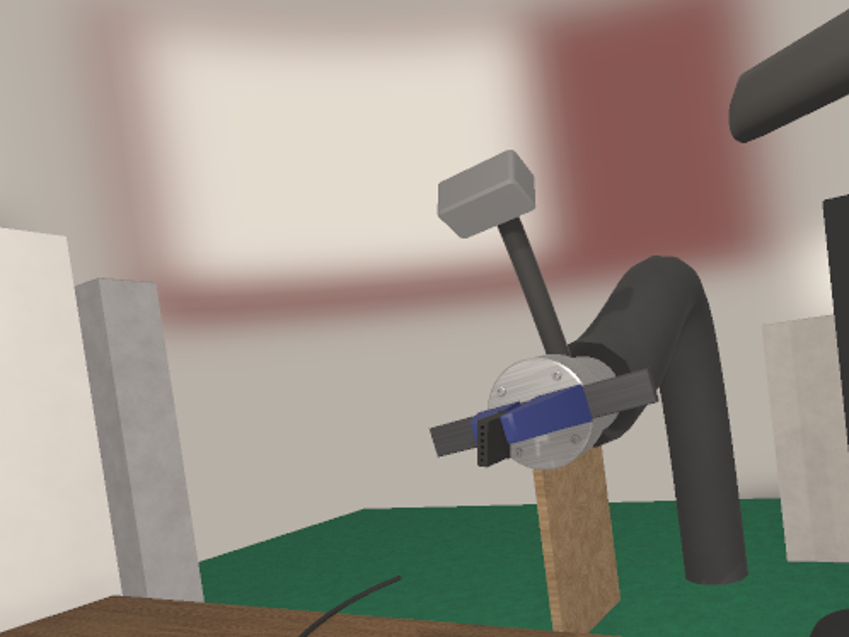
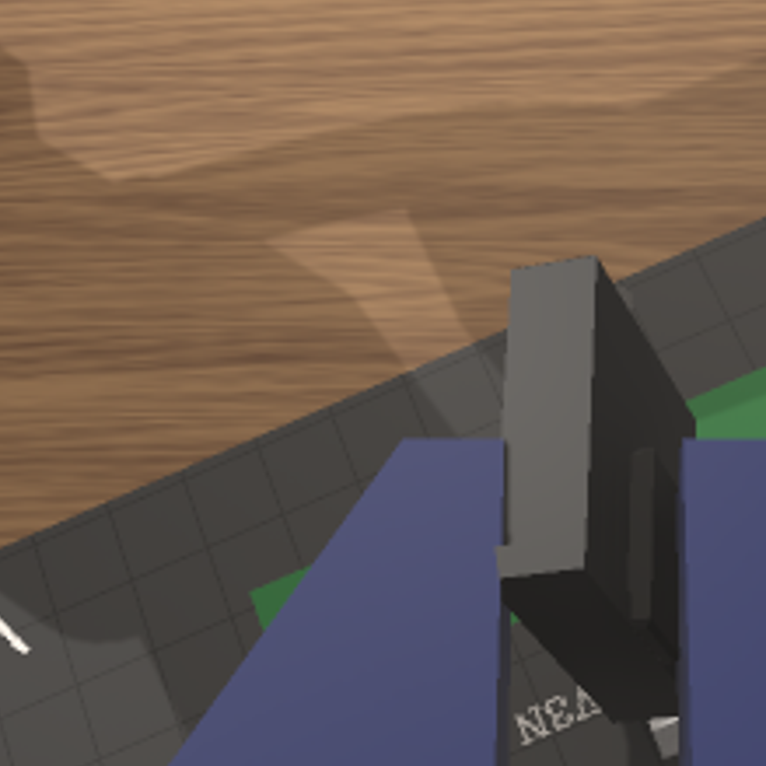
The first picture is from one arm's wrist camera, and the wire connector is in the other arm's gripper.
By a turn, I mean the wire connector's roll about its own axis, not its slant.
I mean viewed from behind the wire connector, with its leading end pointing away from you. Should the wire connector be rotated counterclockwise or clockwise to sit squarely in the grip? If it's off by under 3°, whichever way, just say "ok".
Clockwise
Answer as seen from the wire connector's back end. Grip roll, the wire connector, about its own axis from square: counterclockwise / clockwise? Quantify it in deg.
Counterclockwise, 19.2°
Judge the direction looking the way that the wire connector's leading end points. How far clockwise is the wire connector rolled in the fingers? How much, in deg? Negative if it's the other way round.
-19.2
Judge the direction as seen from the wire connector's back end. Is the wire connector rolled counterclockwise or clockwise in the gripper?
Counterclockwise
